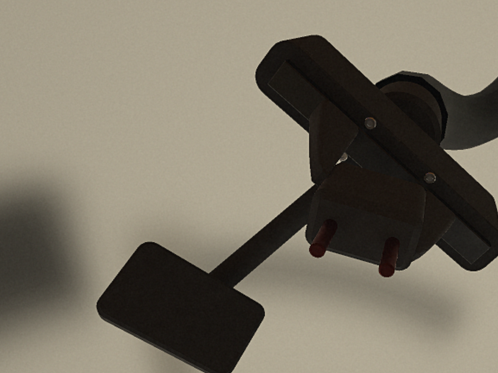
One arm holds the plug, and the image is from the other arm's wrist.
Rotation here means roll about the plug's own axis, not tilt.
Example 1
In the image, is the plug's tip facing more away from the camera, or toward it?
Toward
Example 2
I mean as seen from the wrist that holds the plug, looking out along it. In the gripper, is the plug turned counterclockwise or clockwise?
Clockwise
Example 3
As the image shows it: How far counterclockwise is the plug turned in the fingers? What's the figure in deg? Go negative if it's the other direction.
27
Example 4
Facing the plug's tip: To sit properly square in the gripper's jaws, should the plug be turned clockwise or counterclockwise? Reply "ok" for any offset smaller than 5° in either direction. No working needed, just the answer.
Clockwise
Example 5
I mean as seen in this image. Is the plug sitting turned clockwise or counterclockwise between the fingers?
Counterclockwise
